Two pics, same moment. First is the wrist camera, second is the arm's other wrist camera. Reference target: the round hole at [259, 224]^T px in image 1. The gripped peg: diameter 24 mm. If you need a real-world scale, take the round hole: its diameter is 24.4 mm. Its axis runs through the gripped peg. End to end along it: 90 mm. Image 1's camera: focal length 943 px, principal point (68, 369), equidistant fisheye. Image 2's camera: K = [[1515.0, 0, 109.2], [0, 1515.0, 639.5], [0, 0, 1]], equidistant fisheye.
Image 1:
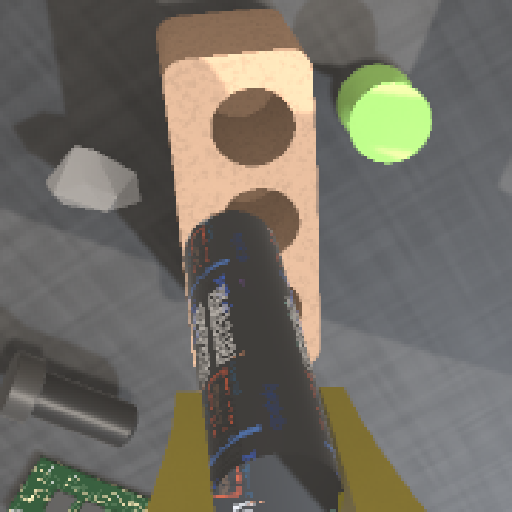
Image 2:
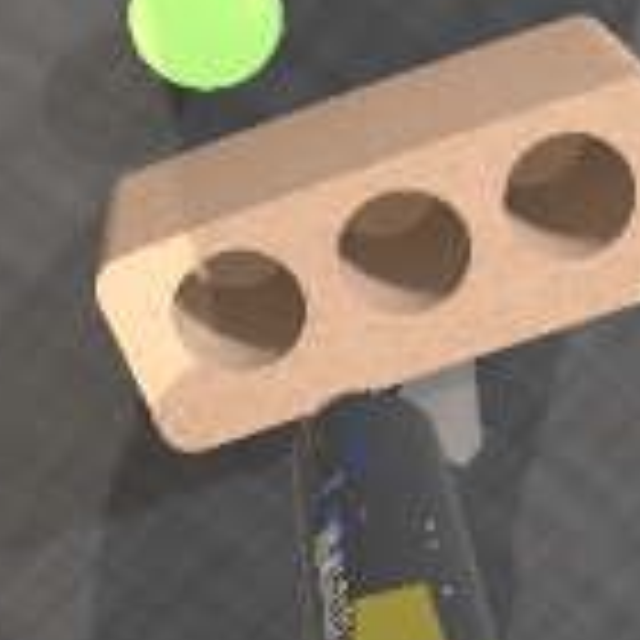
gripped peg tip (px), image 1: (230, 253)
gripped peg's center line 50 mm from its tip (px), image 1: (253, 370)
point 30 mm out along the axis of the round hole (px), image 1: (273, 275)
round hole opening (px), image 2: (404, 253)
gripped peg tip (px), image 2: (366, 457)
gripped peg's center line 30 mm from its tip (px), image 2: (386, 562)
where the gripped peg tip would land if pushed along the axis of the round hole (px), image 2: (342, 340)
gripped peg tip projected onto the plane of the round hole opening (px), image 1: (215, 180)
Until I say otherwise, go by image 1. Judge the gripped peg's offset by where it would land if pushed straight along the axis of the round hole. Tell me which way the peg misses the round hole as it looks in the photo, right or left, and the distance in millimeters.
Left, 10 millimeters
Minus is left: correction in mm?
10 mm
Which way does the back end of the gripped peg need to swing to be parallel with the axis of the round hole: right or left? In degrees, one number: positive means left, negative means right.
0.0
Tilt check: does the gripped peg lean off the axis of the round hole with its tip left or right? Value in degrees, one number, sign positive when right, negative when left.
0.0
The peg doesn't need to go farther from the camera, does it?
Yes, it does.
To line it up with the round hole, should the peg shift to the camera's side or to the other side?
the other side
